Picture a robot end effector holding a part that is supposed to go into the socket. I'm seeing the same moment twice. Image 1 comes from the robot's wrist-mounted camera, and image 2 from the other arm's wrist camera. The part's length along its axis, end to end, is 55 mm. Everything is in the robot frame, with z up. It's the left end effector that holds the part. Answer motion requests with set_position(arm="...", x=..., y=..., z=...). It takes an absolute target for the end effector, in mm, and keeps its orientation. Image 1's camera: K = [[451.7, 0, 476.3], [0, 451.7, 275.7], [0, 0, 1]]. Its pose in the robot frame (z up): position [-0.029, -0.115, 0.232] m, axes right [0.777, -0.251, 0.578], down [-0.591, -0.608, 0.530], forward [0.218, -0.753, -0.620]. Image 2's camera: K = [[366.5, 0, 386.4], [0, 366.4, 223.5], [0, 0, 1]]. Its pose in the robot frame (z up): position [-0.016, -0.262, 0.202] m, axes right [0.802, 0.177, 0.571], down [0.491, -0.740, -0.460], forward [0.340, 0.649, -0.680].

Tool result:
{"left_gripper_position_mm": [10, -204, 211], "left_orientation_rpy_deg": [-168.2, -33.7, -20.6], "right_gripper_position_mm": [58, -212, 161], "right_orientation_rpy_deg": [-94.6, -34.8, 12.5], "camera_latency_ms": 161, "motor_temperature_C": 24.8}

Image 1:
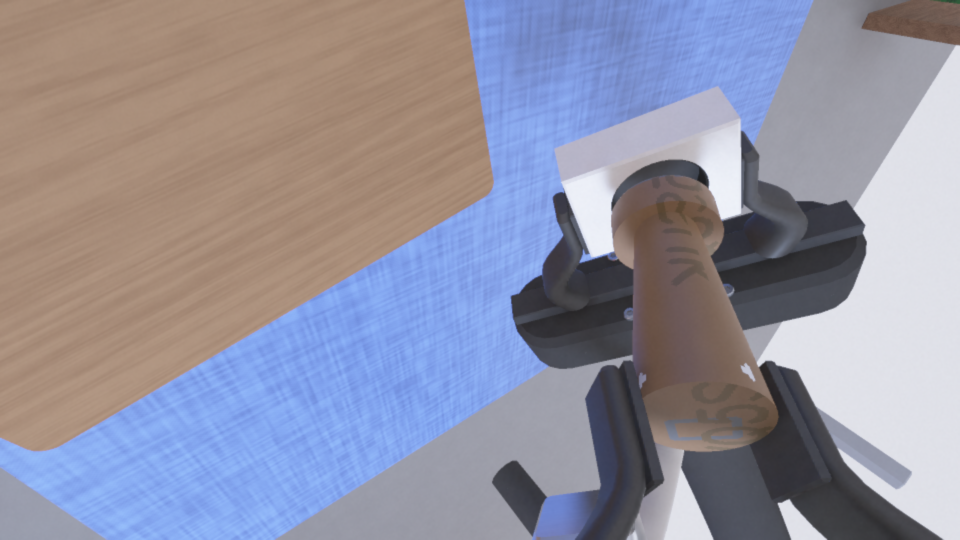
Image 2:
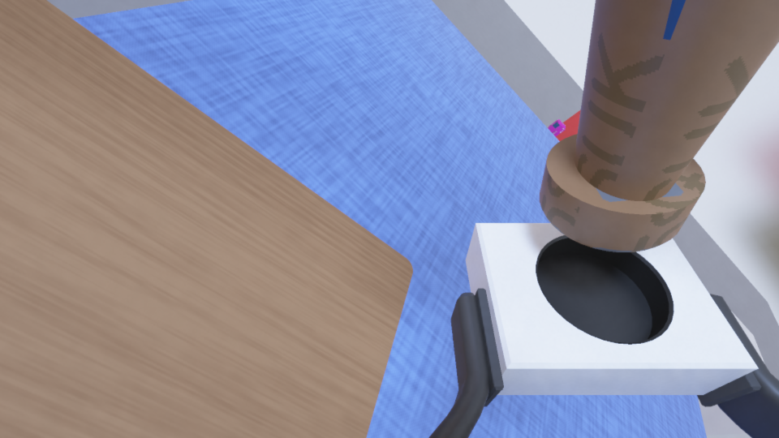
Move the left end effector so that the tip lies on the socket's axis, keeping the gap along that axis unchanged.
set_position(arm="left", x=13, y=-212, z=213)
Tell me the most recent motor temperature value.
24.8 C
